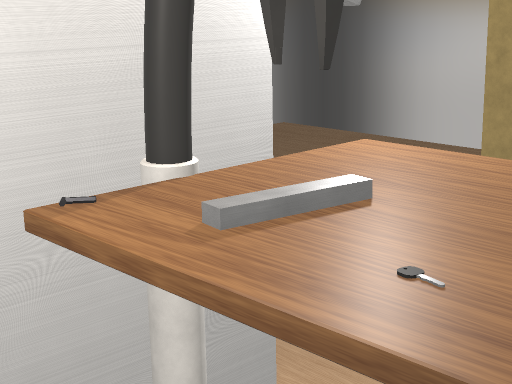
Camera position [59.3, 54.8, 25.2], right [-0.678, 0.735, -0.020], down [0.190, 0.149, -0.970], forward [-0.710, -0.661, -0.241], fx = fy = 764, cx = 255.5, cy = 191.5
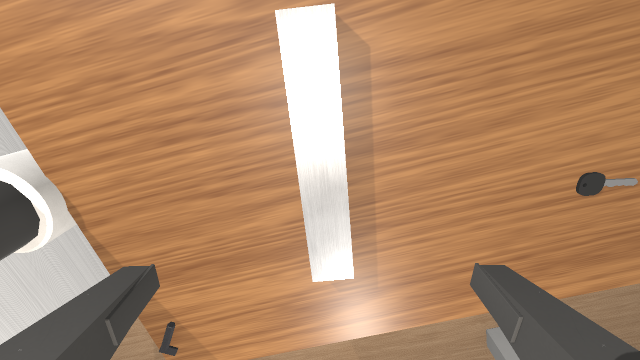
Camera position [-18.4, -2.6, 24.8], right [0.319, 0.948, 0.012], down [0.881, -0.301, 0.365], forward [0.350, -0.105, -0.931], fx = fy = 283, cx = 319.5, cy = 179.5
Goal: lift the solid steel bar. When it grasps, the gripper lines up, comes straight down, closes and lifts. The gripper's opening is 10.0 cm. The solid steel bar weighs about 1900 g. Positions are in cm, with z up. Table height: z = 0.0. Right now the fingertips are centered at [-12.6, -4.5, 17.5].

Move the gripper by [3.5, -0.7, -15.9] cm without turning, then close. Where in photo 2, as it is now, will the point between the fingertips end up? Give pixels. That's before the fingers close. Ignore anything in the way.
[321, 185]

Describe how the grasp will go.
It swings in the fingers, since they grip too far from its center of mass.

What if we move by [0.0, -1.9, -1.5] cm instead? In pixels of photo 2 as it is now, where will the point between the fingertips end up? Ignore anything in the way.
[268, 260]

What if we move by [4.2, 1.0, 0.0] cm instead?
[378, 355]
